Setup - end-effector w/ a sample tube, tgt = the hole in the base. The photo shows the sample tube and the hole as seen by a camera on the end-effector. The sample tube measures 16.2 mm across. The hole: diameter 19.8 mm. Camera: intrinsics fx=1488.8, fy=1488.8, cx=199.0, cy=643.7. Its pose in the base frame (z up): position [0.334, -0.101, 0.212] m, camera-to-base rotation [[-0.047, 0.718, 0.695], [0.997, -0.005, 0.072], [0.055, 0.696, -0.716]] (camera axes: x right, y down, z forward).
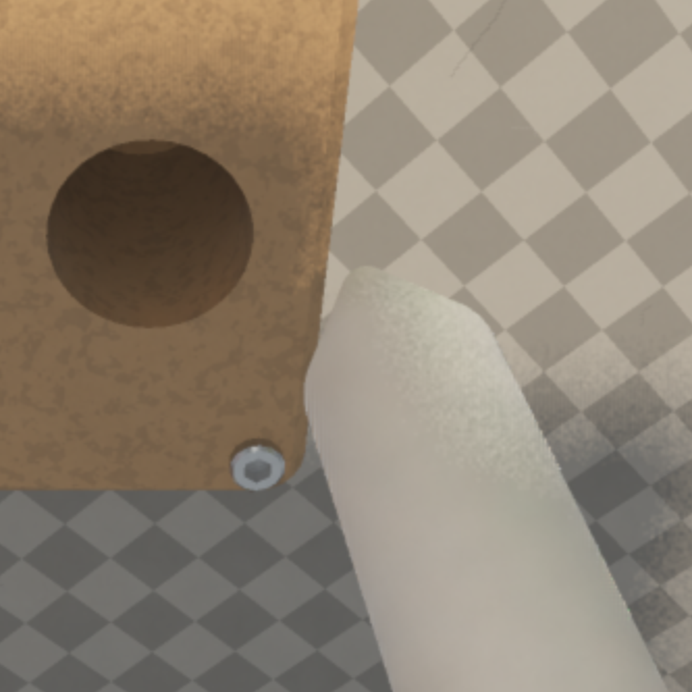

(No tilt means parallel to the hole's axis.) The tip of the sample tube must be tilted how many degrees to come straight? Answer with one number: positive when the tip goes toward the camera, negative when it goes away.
-2°
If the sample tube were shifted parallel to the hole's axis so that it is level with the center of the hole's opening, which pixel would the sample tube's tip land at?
(344, 209)
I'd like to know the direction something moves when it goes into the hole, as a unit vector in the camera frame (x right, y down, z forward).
[-0.05, -0.70, 0.72]
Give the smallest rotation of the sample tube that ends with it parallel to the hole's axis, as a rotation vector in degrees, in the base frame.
[5, -1, 0]
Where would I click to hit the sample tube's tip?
(364, 286)
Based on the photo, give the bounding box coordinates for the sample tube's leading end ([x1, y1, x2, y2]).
[341, 266, 386, 306]
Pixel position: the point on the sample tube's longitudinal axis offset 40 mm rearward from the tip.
(486, 594)
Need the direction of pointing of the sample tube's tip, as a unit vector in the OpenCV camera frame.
[-0.13, -0.70, 0.70]
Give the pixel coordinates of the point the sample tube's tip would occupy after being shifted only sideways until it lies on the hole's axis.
(155, 316)
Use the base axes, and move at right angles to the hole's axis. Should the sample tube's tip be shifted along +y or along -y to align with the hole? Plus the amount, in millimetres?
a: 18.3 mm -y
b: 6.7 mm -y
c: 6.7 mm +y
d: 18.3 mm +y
a
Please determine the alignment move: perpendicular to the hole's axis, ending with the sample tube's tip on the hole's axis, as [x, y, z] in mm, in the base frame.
[3.3, -18.3, 0.0]
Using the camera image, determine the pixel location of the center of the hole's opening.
(150, 238)
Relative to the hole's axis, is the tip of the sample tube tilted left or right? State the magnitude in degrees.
left, 4°
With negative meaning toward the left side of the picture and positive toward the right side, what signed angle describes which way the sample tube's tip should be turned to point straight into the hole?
+4°
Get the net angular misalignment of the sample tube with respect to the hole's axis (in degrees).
5°
